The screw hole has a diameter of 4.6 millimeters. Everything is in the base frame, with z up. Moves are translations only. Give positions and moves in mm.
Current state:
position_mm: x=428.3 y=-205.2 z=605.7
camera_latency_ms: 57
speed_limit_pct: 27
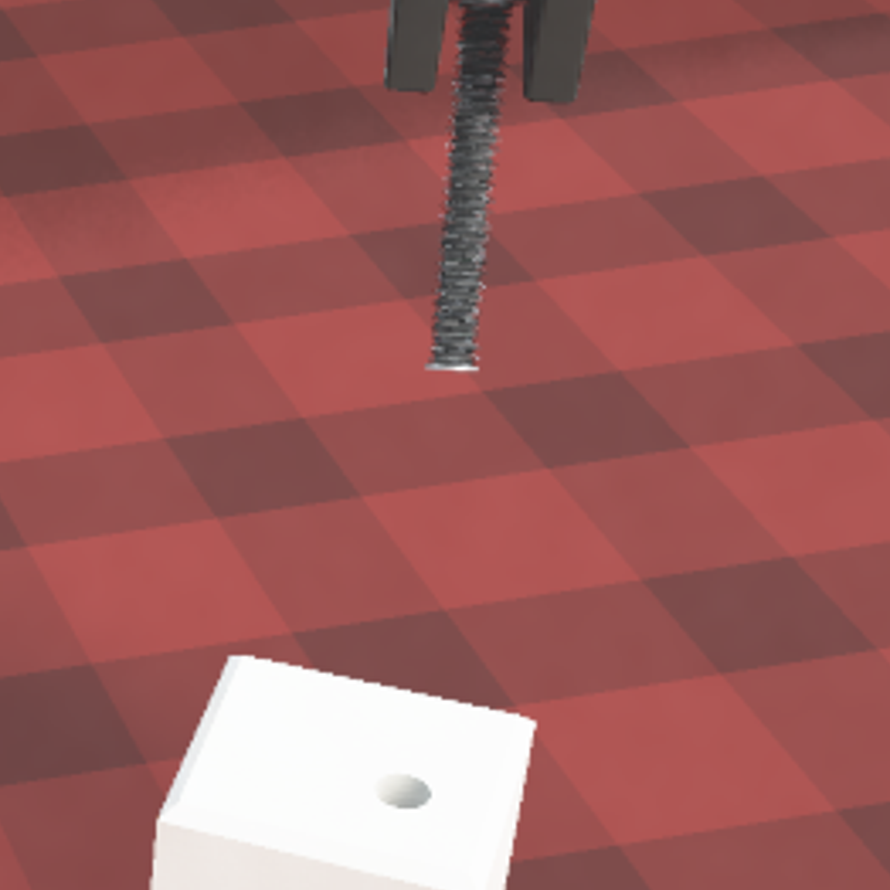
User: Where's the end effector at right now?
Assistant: x=428.3 y=-205.2 z=605.7
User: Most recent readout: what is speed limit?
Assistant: 27%
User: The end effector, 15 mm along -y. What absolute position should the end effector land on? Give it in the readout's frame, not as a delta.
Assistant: x=428.3 y=-220.2 z=605.7
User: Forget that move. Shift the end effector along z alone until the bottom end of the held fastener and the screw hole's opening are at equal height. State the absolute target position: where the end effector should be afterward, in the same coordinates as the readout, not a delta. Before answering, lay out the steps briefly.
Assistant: Now at x=428.3 y=-205.2 z=605.7
Move by x=0.0 y=0.0 z=-42.9
x: 428.3 + 0.0 = 428.3
y: -205.2 + 0.0 = -205.2
z: 605.7 - 42.9 = 562.8
Answer: x=428.3 y=-205.2 z=562.8
